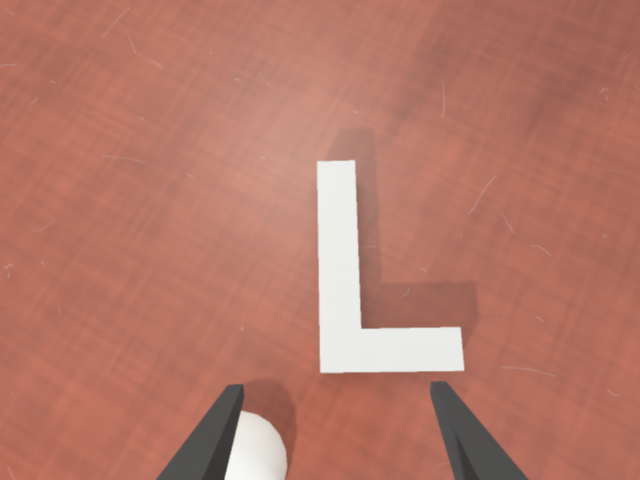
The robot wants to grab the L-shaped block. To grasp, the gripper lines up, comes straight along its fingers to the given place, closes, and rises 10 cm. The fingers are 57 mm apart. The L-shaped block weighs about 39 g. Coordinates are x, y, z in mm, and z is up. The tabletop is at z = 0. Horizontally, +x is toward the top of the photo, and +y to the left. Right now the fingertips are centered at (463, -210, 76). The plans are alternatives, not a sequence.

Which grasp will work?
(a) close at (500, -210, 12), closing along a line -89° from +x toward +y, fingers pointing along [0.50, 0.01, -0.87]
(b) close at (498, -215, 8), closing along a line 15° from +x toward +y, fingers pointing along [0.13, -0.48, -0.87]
(a)
